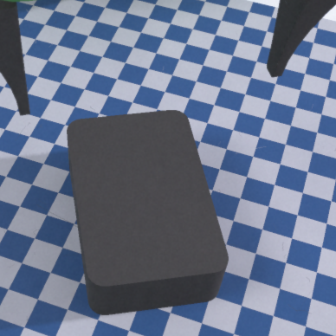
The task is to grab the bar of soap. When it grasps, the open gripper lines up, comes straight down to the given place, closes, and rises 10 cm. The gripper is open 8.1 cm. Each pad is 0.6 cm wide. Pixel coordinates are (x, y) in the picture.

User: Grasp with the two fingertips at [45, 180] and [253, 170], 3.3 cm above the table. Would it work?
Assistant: No.
